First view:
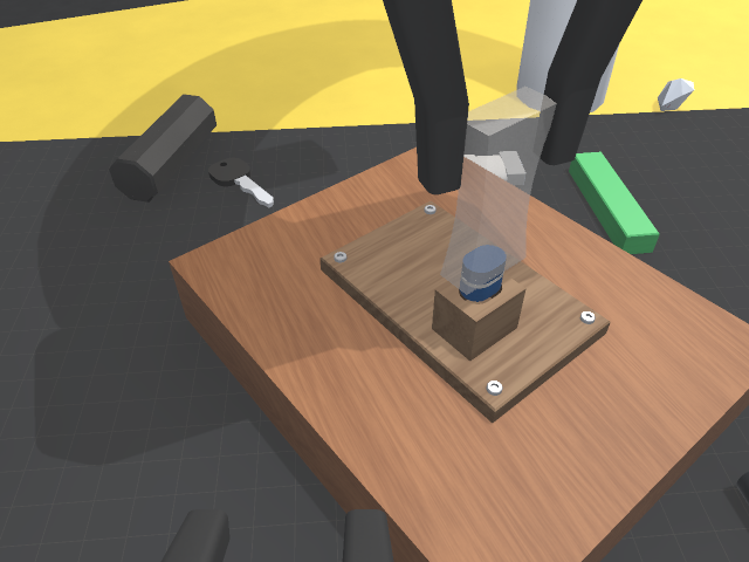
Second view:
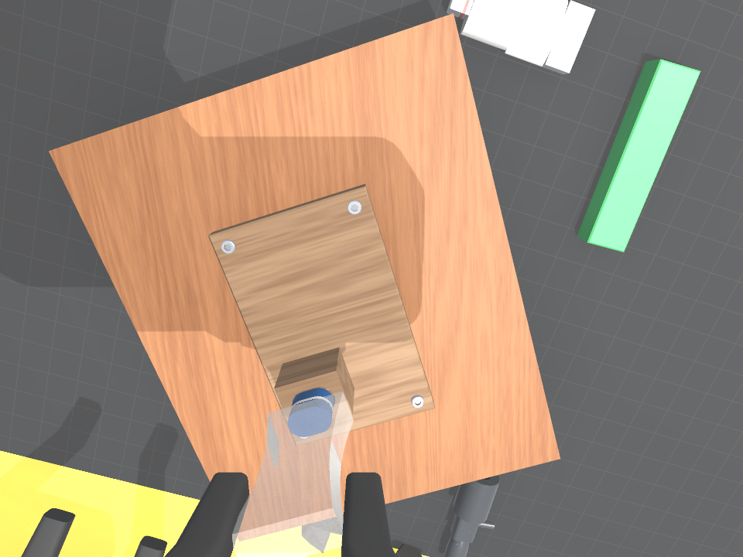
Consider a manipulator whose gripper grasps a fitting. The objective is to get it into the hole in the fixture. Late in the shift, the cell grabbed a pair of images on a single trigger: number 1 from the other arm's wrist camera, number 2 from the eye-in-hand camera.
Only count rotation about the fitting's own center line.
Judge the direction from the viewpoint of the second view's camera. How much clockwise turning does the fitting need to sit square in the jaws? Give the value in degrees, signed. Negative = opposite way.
+17
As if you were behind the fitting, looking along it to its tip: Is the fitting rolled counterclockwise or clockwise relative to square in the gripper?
Counterclockwise
